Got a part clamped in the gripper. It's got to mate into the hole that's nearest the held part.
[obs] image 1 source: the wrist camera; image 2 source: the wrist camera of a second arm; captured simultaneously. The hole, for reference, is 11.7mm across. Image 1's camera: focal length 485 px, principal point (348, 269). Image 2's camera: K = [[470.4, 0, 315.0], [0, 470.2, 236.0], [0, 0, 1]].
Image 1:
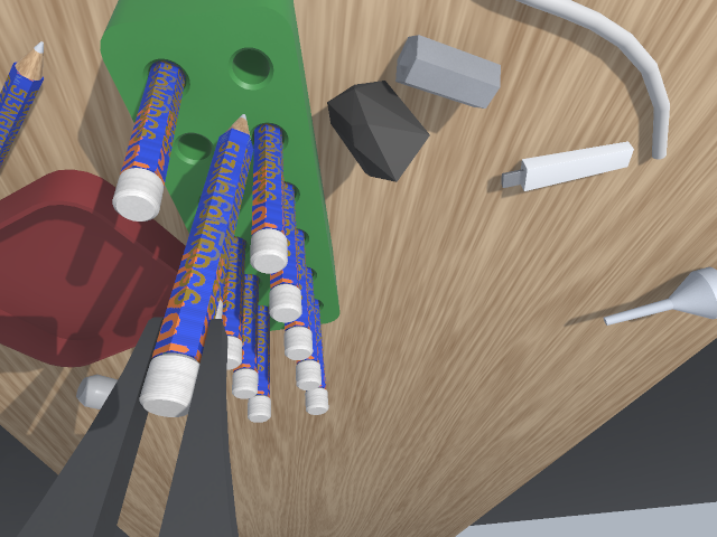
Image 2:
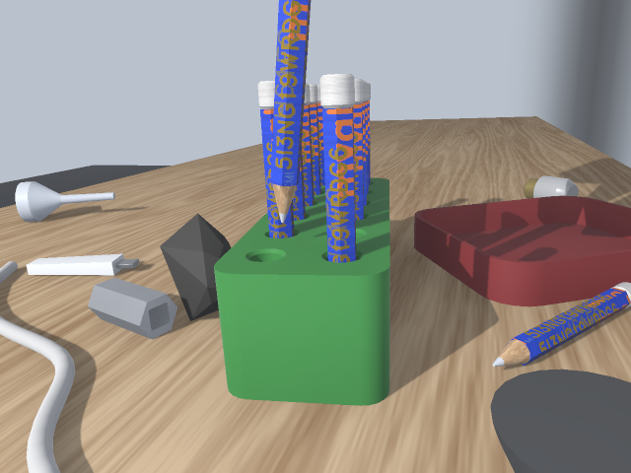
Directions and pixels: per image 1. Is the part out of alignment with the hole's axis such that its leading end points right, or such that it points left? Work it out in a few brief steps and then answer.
Leading end at (243, 115)
50 mm back along its center line: (213, 229)
If it were straight, that would be at (238, 228)
The difference has a component of 24.3 px left
At about 4.05 px/mm, that's 24.3 / 4.05 = 6.0 mm
Its rear end leans asin(6.0 / 50) = 7° that way, so its leading end points right
Final answer: Right
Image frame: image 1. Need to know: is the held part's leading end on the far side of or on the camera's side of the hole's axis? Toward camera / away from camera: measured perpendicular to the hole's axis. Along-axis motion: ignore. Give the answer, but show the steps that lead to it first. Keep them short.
Image 1: leading end at (243, 115), hole at (251, 69)
Image 2: leading end at (282, 222), hole at (265, 254)
Let g be the gap along the axis, d the offset away from image 1's camera, and s the offset to the right in image 1
s ≈ -1.6 mm
In image 1 it looks 13.9 mm out along the axis: 0.48 g + 0.88 d + 0.01 s = 13.9
In image 2 it looks 11.3 mm out along the axis: 0.95 g + 0.27 d + 0.17 s = 11.3
Solving: g = 9.1 mm, d = 10.9 mm
Final answer: Far side
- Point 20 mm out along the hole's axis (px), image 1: (249, 105)
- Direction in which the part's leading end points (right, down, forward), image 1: [0.02, -0.78, 0.63]
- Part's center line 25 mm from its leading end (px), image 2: (286, 152)
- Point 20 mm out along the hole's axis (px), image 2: (261, 198)
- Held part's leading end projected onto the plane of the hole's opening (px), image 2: (284, 246)
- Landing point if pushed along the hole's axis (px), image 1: (244, 99)
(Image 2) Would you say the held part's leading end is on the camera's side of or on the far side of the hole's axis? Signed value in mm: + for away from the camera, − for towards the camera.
+8.5
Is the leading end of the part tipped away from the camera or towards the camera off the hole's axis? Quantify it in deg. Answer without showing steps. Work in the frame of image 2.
2 deg away
